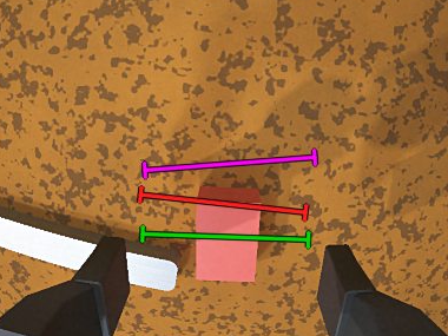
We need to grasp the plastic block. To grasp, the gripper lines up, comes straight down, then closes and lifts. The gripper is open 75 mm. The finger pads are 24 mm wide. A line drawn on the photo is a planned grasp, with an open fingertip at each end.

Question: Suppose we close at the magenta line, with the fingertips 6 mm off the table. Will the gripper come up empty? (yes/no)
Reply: yes
